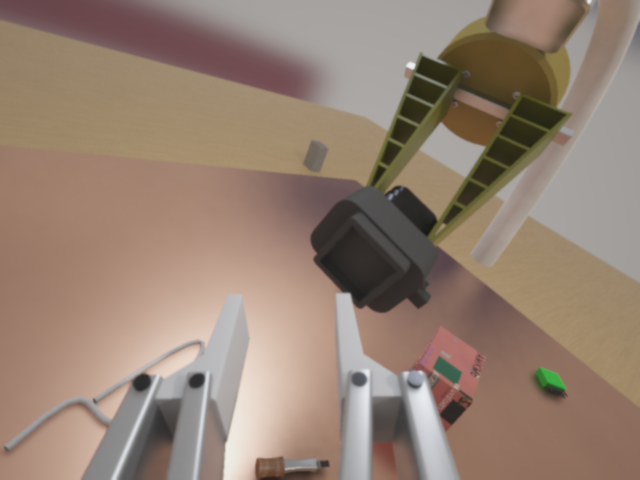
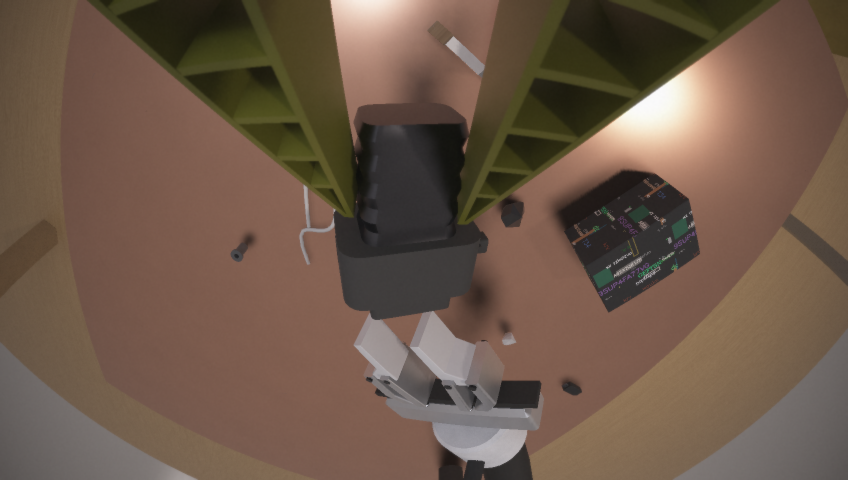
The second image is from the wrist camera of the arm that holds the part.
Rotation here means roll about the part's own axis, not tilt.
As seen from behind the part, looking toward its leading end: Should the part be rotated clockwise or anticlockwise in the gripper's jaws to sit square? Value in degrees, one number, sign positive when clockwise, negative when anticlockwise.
17

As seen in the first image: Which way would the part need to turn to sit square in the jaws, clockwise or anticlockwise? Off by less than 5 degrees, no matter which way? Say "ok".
Anticlockwise

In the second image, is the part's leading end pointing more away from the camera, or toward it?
Away
